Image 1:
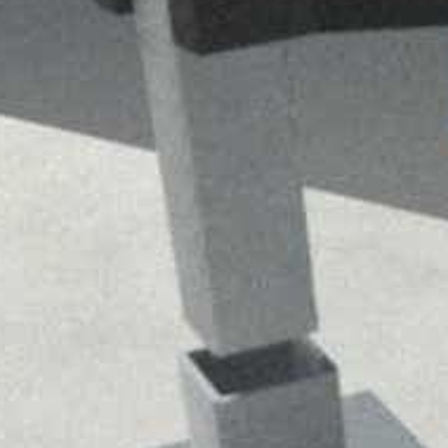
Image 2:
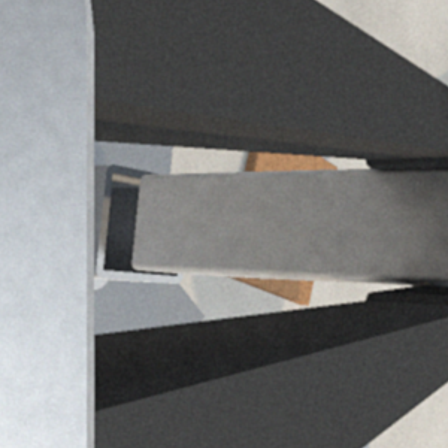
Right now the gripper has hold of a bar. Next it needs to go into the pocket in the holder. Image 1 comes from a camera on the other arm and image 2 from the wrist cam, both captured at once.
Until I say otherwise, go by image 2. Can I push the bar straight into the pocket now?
Yes. It's lined up and straight, so guide it straight in.
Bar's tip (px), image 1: [250, 323]
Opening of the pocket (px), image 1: [256, 360]
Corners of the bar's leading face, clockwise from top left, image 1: [181, 316], [282, 291], [321, 330], [215, 357]
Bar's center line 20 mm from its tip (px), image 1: [232, 187]
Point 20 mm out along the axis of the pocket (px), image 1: [239, 228]
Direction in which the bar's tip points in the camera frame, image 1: [0.02, 0.88, 0.47]
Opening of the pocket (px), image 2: [146, 226]
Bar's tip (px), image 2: [172, 226]
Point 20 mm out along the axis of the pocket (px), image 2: [237, 227]
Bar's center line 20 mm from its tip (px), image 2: [267, 227]
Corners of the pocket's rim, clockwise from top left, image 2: [113, 172], [186, 186], [177, 276], [102, 270]
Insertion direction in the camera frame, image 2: [-0.87, 0.00, 0.50]
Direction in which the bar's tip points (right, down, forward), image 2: [-0.87, 0.00, 0.49]
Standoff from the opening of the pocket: 5.9 mm
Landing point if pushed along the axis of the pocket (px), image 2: [147, 226]
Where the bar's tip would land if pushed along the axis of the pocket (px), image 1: [255, 361]
